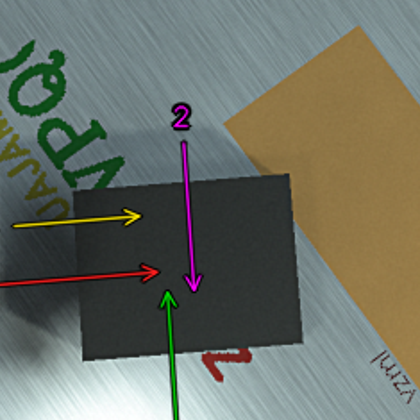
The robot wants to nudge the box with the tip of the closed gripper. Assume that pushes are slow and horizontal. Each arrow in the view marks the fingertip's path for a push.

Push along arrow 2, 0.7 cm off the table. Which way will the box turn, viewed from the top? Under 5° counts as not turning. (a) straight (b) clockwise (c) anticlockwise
a
